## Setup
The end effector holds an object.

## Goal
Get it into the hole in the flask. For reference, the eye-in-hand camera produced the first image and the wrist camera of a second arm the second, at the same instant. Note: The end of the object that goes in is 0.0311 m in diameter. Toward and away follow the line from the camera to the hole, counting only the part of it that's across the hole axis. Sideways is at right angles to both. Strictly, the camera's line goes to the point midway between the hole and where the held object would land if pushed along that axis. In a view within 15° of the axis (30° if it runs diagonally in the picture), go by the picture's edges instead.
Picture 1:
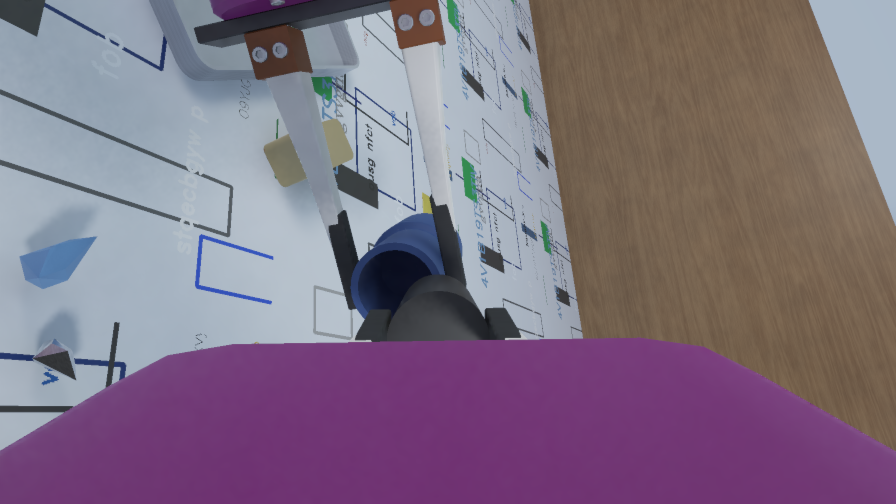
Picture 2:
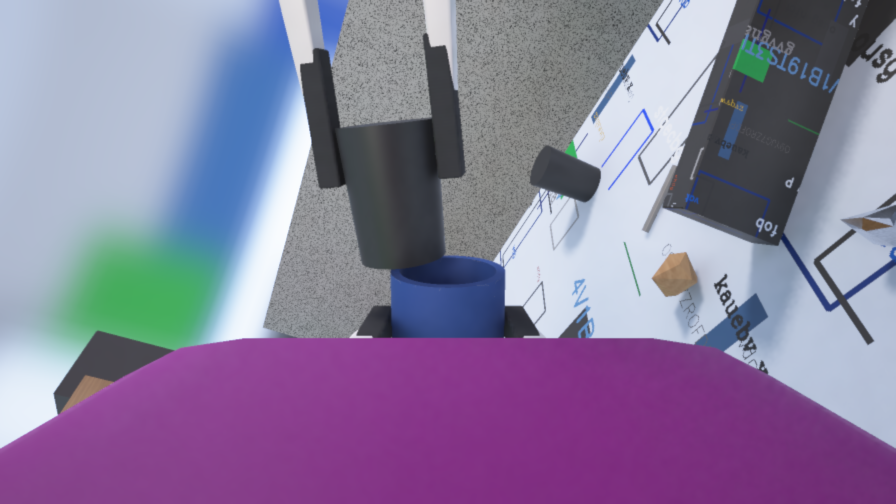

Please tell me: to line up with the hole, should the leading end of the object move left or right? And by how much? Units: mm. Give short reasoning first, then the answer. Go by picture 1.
Leading end at [437, 310], hole at [396, 288]
Gap along the axis ≈ 1.7 mm
Pushed straight in, it lands at [438, 309]
Its miss has a component of 46.8 px right
Scale that way ≈ 2.46 px/mm
Offset = 46.8 / 2.46 = 19.0 mm
Final answer: 19.0 mm left

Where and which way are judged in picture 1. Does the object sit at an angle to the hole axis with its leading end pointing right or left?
left

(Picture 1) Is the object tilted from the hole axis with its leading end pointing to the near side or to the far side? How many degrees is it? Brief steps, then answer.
Leading end at [437, 310]
30 mm back along its center line: [438, 329]
If it were straight, that would be at [429, 333]
The difference has a component of 7.2 px to the near side
At about 2.76 px/mm, that's 7.2 / 2.76 = 2.6 mm
Its rear end leans asin(2.6 / 30) = 5° that way, so its leading end points to the far side
Final answer: 5° to the far side
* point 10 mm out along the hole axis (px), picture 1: [391, 294]
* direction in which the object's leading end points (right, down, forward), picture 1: [-0.02, -0.11, 0.99]
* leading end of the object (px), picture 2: [403, 256]
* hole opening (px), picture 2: [447, 269]
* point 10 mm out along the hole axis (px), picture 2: [447, 240]
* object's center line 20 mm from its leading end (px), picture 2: [396, 199]
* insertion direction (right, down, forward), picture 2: [0.00, 0.97, 0.25]
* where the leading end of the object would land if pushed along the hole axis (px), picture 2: [403, 260]
